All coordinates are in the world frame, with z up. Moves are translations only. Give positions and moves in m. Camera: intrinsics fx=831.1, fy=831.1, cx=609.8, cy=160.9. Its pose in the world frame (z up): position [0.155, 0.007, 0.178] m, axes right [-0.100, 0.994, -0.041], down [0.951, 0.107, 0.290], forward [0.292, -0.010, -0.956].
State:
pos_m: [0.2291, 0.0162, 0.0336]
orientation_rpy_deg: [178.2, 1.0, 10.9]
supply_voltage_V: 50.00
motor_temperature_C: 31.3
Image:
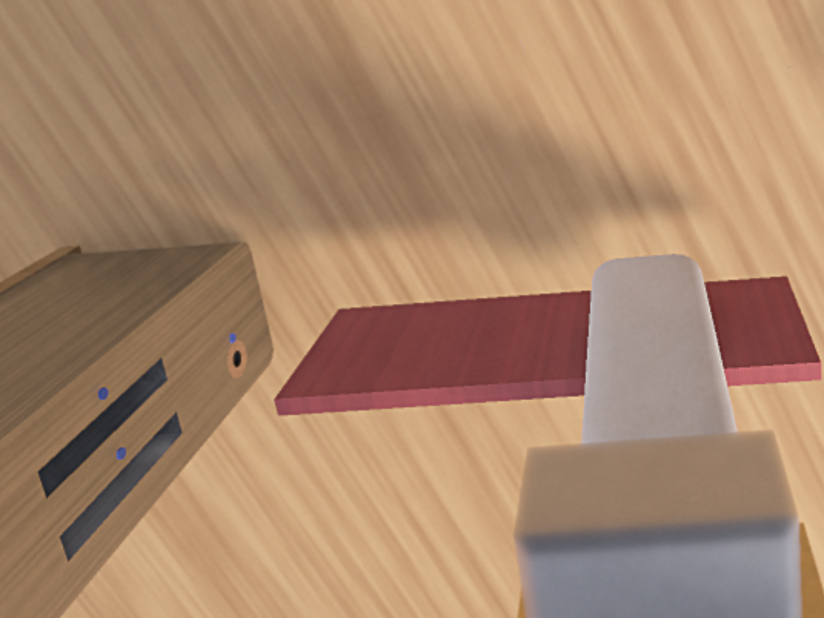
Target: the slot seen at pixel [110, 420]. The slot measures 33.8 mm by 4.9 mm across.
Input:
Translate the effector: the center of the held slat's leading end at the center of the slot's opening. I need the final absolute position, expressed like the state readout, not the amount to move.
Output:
[0.2352, -0.0121, 0.0501]
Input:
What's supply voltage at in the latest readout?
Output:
50.00 V
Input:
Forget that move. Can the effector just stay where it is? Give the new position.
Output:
[0.2291, 0.0162, 0.0336]
